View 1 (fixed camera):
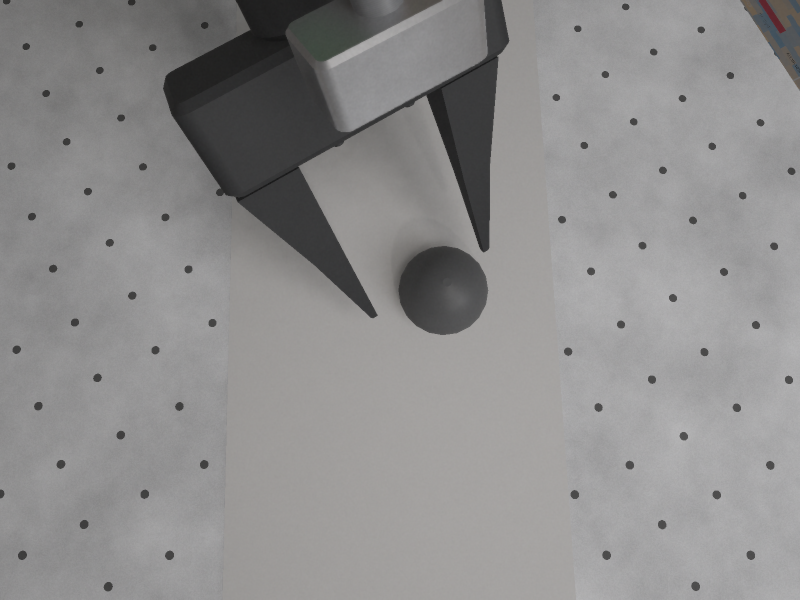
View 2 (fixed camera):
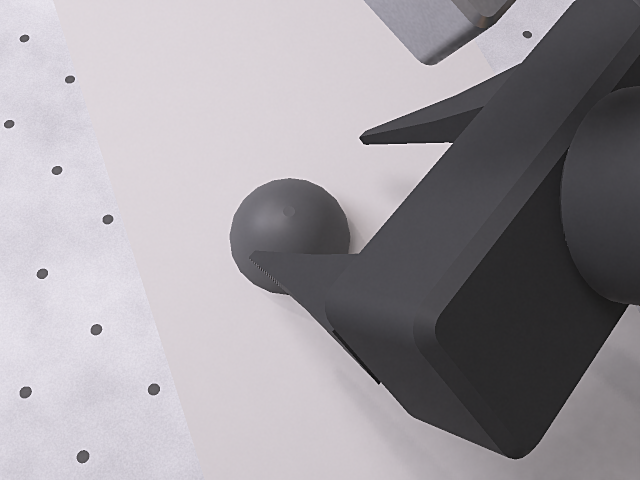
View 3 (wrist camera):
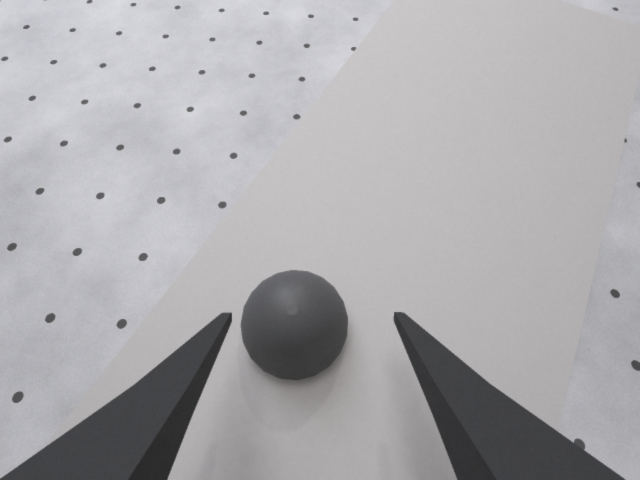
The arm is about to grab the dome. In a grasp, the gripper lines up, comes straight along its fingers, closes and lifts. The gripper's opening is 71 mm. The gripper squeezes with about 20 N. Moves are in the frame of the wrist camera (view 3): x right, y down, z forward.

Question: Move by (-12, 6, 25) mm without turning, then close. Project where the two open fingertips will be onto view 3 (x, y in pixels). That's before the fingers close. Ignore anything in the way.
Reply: (220, 317) and (359, 316)

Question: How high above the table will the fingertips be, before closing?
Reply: 9 mm

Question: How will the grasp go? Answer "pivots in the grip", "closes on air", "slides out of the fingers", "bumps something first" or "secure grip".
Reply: secure grip

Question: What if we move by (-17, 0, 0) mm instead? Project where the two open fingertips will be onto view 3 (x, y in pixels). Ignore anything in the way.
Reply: (192, 316) and (354, 315)
